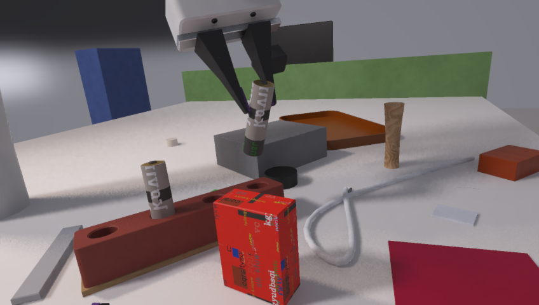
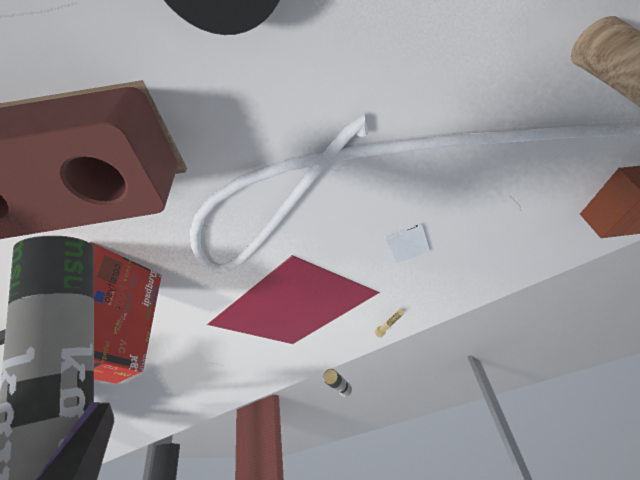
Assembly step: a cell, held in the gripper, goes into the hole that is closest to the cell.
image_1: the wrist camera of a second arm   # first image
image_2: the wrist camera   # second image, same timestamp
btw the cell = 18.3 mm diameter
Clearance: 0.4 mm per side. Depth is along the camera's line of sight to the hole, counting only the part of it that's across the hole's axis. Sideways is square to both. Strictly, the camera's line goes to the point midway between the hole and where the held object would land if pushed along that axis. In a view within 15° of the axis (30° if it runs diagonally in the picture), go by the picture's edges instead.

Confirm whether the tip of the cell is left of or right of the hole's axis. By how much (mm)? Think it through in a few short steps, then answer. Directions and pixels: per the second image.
Tip at (56, 247), hole at (95, 181)
Gap along the axis ≈ 32.5 mm
Pushed straight in, it lands at (94, 181)
Its miss has a component of 0.3 px left
Scale that way ≈ 3.38 px/mm
Offset = 0.3 / 3.38 = 0.1 mm
=> left, 0.1 mm

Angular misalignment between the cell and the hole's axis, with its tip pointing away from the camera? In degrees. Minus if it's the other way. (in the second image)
-13

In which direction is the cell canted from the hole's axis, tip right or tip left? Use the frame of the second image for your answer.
left
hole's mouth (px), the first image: (257, 185)
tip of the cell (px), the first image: (252, 151)
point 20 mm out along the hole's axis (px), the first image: (254, 164)
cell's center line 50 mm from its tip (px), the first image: (260, 100)
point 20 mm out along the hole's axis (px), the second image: (73, 219)
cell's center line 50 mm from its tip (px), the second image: (47, 443)
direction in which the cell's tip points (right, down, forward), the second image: [-0.23, -0.91, 0.34]
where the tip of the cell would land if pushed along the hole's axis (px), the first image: (257, 185)
